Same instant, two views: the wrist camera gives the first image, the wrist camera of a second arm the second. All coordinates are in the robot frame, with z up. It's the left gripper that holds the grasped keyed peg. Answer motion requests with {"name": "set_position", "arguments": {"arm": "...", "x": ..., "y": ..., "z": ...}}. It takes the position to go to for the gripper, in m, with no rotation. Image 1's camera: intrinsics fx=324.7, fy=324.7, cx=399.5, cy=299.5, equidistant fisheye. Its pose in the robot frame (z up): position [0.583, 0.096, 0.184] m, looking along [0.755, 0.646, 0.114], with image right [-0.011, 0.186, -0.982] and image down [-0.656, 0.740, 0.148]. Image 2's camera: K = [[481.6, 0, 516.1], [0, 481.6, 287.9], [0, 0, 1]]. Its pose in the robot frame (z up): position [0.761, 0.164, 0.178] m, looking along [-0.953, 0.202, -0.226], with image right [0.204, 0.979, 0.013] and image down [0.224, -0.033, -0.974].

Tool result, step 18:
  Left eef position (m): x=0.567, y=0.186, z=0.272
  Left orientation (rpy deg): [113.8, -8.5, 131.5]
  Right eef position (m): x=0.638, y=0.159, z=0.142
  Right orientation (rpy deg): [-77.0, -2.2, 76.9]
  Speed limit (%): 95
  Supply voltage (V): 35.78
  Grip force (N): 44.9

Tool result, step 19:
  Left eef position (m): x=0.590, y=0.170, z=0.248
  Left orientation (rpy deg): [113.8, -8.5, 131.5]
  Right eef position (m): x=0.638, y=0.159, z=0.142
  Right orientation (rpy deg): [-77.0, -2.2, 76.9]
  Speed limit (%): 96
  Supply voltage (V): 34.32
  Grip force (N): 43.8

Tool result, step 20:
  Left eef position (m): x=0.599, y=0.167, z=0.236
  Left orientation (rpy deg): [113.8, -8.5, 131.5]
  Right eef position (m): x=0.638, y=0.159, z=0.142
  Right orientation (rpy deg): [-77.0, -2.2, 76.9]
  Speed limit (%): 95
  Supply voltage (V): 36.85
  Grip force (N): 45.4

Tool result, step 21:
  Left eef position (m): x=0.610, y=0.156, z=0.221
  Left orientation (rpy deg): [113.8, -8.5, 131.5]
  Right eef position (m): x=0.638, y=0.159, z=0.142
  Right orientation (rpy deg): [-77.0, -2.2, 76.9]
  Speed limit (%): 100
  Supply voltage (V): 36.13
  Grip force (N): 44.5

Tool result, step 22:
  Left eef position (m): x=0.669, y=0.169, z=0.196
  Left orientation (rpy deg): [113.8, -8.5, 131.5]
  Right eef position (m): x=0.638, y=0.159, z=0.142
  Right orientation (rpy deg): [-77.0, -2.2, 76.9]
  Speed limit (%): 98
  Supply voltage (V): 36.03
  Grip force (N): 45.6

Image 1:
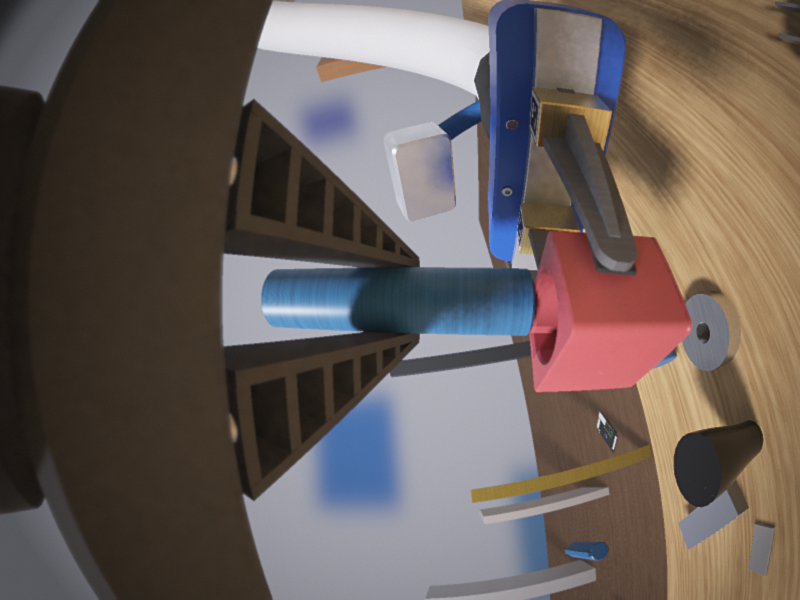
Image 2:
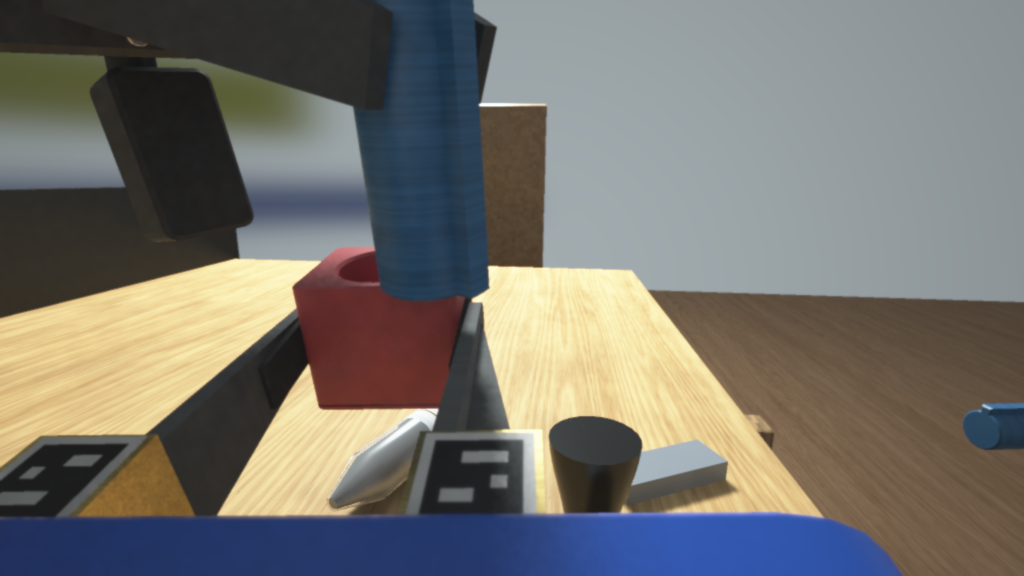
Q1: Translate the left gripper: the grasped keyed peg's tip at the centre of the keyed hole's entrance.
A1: {"name": "set_position", "arguments": {"arm": "left", "x": 0.652, "y": 0.159, "z": 0.198}}
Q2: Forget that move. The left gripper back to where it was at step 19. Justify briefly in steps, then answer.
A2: Now at x=0.669, y=0.169, z=0.196
Move by x=-0.079, y=0.001, z=0.052
x: 0.669 - 0.079 = 0.590
y: 0.169 + 0.001 = 0.170
z: 0.196 + 0.052 = 0.248
Answer: {"name": "set_position", "arguments": {"arm": "left", "x": 0.590, "y": 0.170, "z": 0.248}}
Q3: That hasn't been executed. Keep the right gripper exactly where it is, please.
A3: {"name": "set_position", "arguments": {"arm": "right", "x": 0.638, "y": 0.159, "z": 0.142}}
